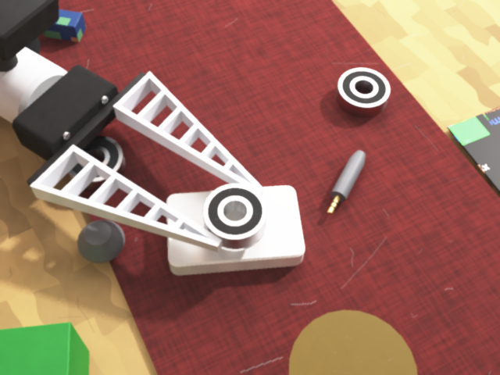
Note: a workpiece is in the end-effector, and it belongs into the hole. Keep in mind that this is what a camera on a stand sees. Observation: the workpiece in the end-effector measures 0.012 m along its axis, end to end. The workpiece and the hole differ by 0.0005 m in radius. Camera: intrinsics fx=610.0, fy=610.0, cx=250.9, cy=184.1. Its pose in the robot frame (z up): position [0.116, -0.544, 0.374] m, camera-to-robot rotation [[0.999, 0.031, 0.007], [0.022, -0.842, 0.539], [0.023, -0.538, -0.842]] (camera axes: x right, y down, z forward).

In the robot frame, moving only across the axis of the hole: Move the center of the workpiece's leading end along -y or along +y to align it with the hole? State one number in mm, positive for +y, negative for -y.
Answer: 4.3

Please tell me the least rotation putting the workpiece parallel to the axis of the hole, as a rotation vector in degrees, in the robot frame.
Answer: [0, 1, 0]

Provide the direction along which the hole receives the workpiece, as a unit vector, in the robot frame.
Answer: [0.00, 0.00, -1.00]

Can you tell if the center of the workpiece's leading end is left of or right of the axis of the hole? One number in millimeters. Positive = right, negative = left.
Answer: 0.3

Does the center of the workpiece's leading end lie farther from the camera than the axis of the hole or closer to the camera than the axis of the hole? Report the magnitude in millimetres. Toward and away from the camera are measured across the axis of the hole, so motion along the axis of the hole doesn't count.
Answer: closer, 4.3 mm

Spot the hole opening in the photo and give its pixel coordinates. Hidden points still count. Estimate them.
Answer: (234, 222)

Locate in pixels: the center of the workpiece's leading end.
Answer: (235, 220)

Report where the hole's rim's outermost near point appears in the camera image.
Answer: (234, 251)

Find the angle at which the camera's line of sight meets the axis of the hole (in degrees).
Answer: 29°

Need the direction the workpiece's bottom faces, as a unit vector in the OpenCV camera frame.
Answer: [-0.01, 0.54, 0.84]

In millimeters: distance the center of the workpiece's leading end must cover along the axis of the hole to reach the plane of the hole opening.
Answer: 10.3 mm

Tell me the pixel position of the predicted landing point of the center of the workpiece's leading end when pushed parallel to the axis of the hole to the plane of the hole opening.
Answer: (235, 229)

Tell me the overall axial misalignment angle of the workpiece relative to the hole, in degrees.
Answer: 1°
